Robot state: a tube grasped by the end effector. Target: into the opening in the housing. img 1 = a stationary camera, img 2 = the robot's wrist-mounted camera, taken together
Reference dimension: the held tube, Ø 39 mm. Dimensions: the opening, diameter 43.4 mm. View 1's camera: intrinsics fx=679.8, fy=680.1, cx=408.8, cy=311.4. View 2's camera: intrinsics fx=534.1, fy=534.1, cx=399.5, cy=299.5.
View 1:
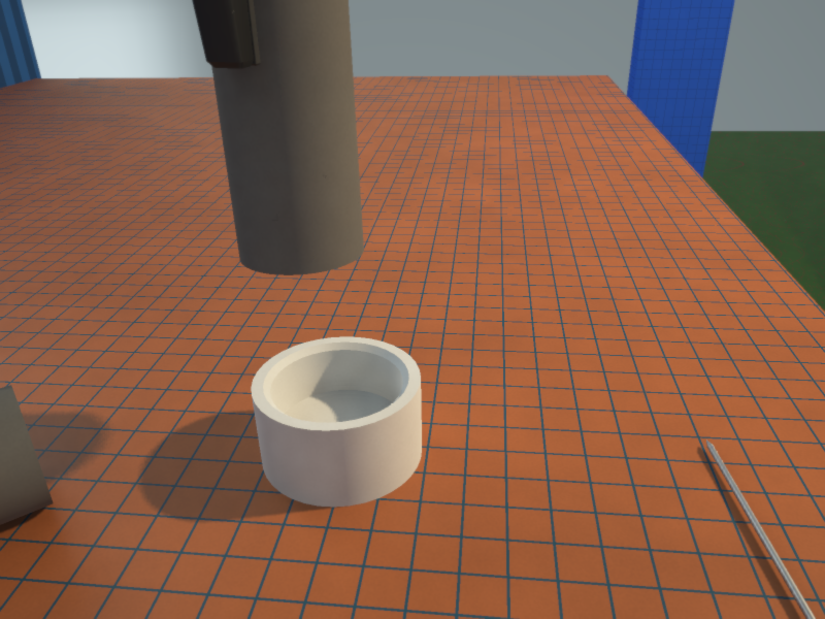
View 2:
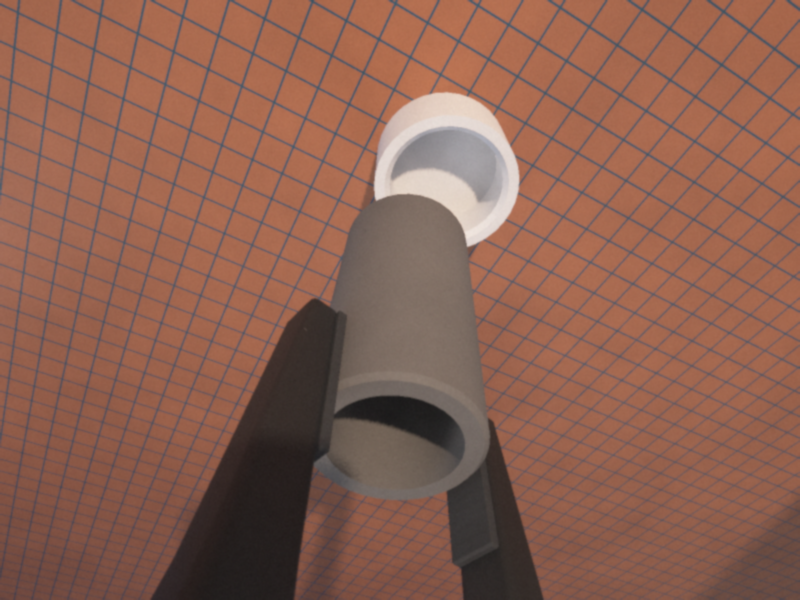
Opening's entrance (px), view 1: (336, 378)
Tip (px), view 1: (302, 252)
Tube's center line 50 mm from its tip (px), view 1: (285, 87)
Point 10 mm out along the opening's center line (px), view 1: (334, 352)
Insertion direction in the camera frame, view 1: [0.02, 0.89, 0.46]
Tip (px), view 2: (406, 249)
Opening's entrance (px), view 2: (446, 188)
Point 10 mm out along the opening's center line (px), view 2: (448, 199)
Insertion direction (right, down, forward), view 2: [0.00, -0.58, 0.81]
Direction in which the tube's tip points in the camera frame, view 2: [0.04, -0.58, 0.82]
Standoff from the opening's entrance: 39 mm
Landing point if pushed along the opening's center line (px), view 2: (405, 197)
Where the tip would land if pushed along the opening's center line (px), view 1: (313, 358)

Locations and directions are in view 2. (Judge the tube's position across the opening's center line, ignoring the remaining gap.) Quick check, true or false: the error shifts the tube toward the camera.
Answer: False

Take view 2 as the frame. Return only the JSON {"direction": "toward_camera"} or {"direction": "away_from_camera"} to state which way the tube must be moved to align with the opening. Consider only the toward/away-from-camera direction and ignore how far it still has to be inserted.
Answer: {"direction": "toward_camera"}

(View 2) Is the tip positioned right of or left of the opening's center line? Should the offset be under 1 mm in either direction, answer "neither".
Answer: Left

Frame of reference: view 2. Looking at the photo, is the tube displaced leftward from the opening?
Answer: Yes

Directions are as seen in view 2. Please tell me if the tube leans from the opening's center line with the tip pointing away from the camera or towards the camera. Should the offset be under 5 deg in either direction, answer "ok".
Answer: ok

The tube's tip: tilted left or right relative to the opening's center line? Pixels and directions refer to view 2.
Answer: Right
